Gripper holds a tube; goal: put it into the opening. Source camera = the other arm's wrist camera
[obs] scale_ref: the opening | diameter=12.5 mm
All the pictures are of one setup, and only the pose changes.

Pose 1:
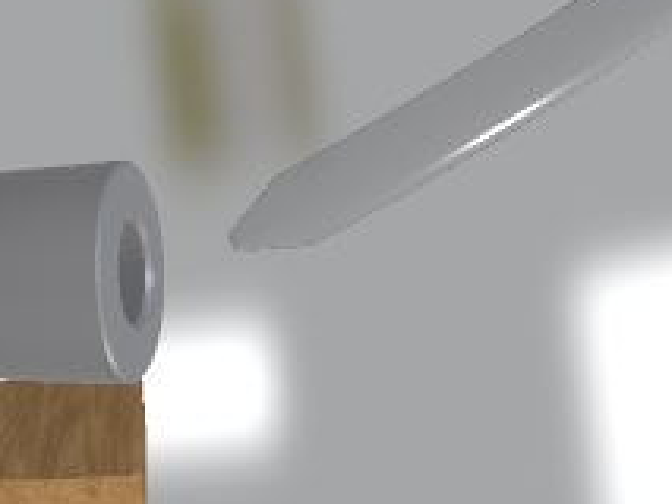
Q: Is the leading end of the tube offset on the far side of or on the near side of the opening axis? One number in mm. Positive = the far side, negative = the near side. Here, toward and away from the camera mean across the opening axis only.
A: 0.3
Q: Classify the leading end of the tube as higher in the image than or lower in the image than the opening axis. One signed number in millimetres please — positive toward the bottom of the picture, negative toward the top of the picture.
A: -2.9
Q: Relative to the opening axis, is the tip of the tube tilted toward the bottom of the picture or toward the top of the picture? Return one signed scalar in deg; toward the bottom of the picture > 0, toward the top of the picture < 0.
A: 23

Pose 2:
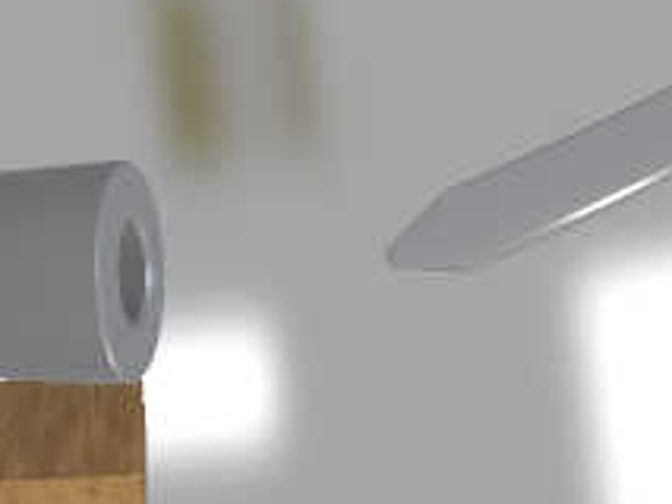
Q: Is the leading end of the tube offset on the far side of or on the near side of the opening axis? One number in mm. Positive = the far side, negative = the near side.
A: -4.8
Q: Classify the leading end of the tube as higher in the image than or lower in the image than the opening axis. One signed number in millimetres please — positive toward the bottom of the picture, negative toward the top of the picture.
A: 0.2
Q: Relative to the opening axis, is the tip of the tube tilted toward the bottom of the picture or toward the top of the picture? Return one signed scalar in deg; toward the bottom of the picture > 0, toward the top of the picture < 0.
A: 16

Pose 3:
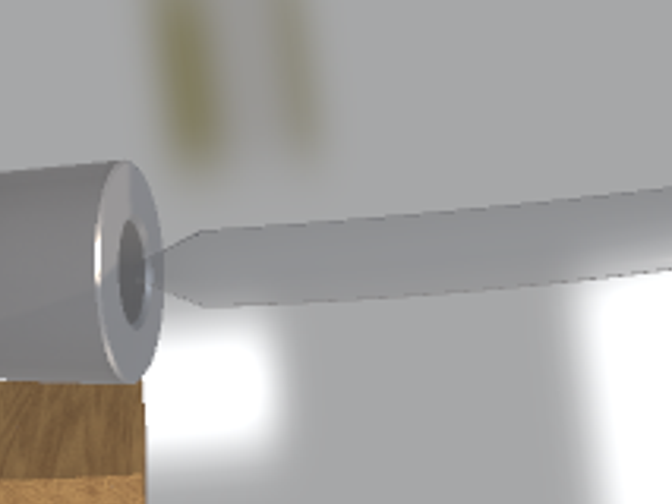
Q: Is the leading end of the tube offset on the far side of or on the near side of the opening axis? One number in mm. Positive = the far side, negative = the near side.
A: 0.0
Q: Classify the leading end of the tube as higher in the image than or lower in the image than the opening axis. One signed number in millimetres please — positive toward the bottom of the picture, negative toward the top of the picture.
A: 0.0
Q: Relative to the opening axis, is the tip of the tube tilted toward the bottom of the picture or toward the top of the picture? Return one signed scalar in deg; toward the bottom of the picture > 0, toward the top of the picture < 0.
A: 0
